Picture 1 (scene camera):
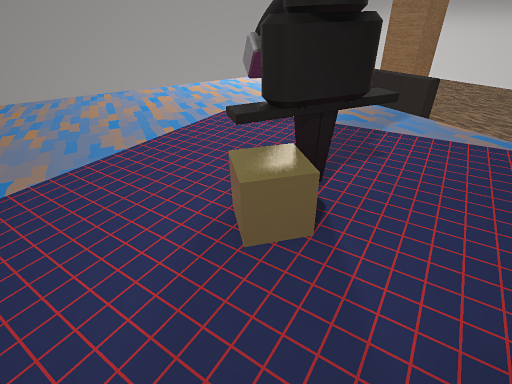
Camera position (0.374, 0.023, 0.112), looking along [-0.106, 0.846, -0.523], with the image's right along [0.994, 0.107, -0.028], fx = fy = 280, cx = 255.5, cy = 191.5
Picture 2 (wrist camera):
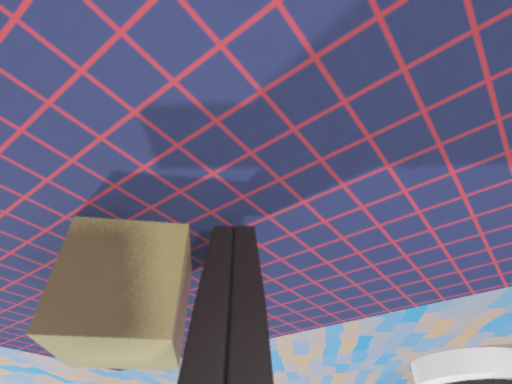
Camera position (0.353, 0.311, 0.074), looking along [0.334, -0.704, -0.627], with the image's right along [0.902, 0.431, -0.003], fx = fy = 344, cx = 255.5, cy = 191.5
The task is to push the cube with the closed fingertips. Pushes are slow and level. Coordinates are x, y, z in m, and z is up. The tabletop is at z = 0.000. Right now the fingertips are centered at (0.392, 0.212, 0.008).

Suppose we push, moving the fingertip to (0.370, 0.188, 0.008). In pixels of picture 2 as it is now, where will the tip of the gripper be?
(160, 248)

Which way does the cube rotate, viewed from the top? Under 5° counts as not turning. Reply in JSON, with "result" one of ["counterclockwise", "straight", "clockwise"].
{"result": "counterclockwise"}
